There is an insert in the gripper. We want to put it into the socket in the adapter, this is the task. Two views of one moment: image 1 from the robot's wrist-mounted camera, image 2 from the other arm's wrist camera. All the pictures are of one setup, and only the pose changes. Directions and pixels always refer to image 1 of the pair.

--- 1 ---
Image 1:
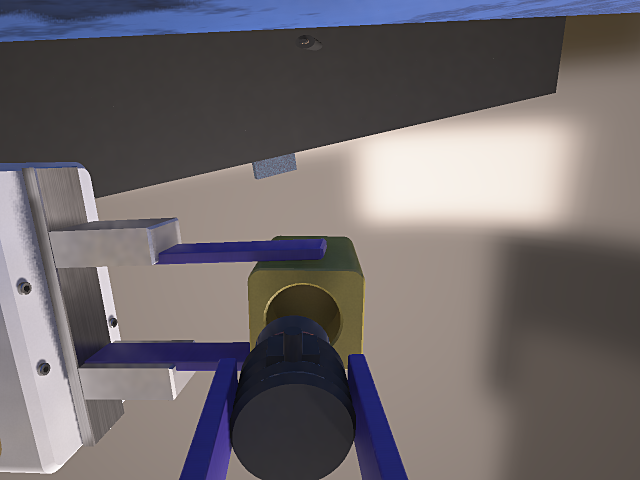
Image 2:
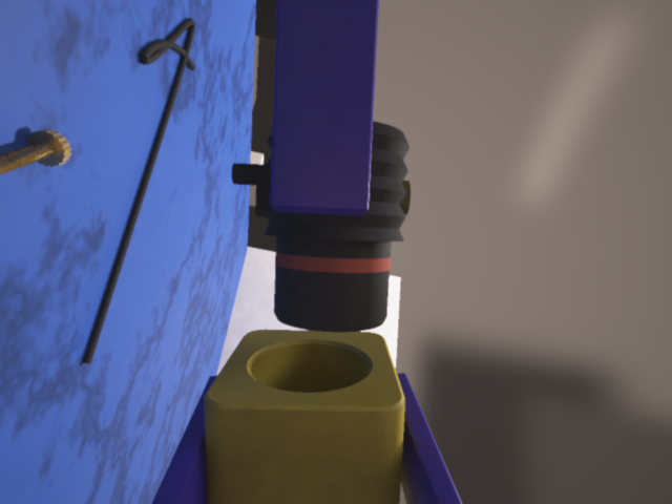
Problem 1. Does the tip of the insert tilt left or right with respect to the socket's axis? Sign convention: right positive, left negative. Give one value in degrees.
-5

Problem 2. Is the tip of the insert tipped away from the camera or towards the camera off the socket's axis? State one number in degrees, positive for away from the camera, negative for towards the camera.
-1

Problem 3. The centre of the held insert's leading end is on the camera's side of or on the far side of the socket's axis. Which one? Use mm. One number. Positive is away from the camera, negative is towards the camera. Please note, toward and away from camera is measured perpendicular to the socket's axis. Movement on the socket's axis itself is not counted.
5.0

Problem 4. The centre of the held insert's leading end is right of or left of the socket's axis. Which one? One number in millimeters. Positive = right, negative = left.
-2.3
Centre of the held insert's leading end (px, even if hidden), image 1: (292, 348)

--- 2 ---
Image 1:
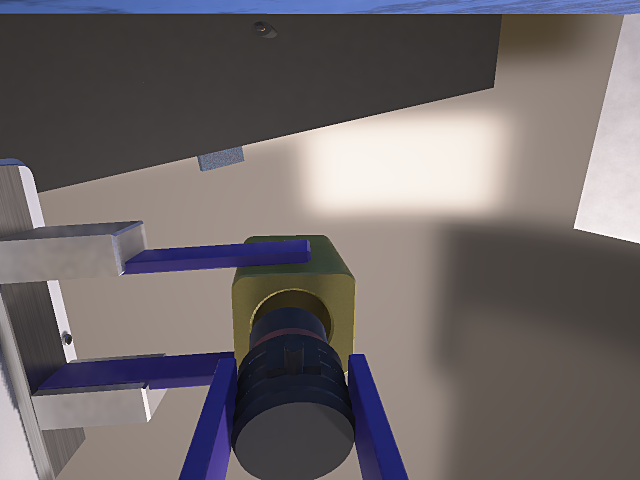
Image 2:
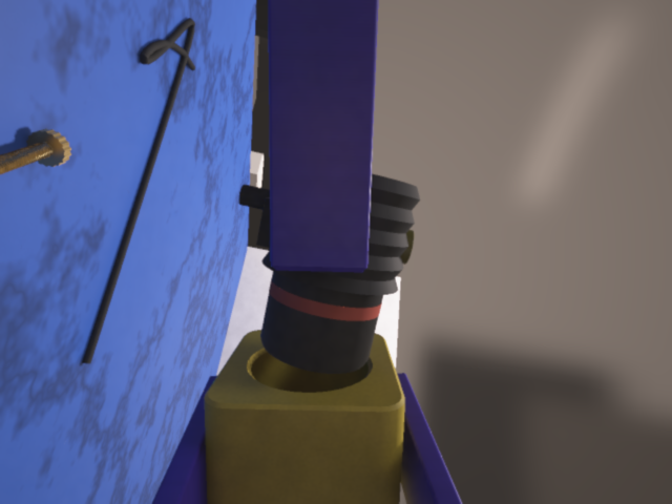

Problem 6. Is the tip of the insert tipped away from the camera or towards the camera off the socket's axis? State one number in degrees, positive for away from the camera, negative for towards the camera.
-11

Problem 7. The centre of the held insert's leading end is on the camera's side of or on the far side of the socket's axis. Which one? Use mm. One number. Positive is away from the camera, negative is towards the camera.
0.8

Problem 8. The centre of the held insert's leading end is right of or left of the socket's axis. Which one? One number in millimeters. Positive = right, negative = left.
-1.9
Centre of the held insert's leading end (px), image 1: (287, 336)

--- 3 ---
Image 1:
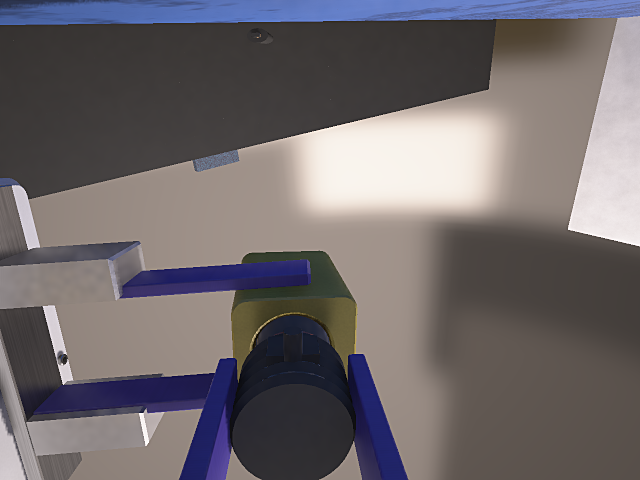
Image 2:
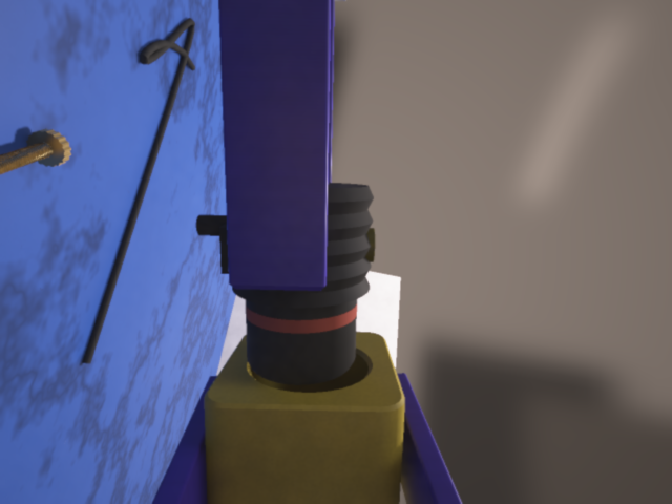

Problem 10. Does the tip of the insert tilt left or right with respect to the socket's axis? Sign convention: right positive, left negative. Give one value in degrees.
4

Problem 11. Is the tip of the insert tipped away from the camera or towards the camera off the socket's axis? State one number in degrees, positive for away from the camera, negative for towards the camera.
0

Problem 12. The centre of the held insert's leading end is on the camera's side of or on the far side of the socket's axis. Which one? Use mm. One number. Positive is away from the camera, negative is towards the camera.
-2.1
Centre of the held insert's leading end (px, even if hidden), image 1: (292, 348)

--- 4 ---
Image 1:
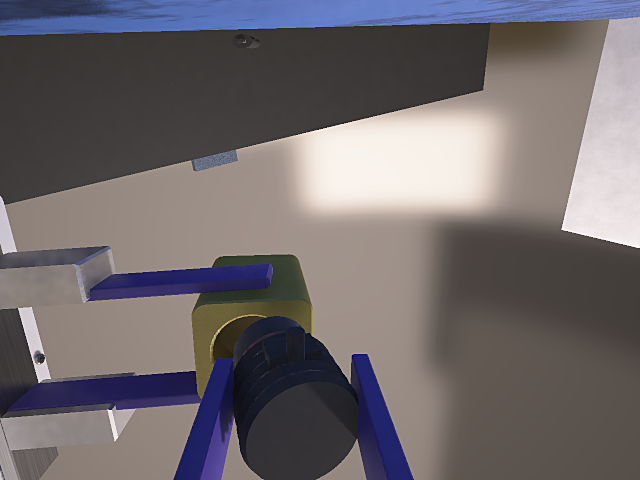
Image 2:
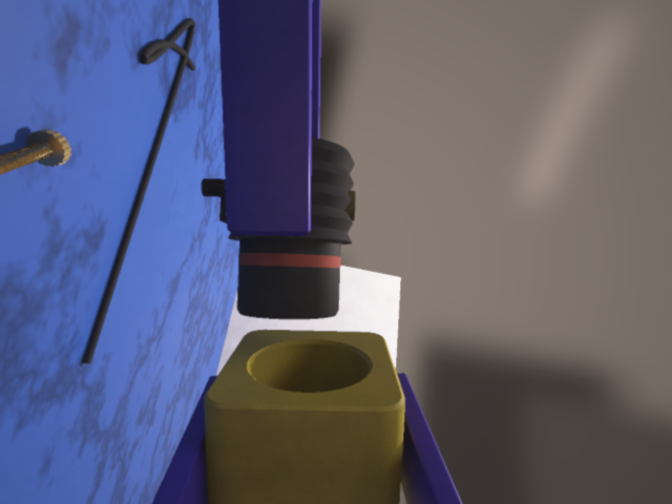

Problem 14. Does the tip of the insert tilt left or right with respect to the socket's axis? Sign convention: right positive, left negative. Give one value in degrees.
-11

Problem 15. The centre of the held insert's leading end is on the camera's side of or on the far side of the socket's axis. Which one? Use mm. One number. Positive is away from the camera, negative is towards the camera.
-6.5

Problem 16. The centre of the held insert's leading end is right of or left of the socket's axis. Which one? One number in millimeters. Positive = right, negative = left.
6.8
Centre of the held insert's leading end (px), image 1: (271, 349)

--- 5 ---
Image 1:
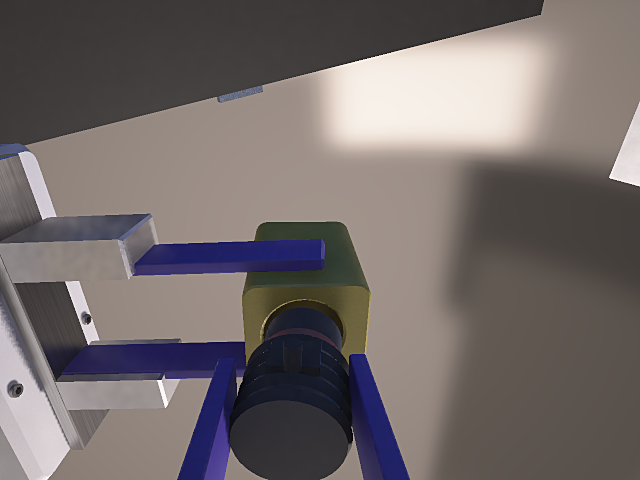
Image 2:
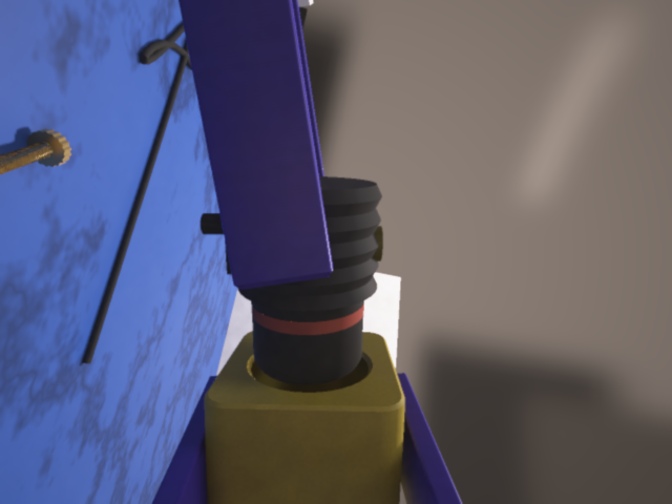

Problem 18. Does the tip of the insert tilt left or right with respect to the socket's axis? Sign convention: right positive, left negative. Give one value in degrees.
7

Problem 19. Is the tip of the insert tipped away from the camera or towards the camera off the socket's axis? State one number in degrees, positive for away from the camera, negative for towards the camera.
0

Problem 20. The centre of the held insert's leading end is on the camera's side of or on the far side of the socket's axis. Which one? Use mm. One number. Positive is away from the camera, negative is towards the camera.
-0.5

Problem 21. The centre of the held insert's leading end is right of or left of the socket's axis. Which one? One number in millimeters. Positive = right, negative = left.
0.1
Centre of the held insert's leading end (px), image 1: (304, 337)
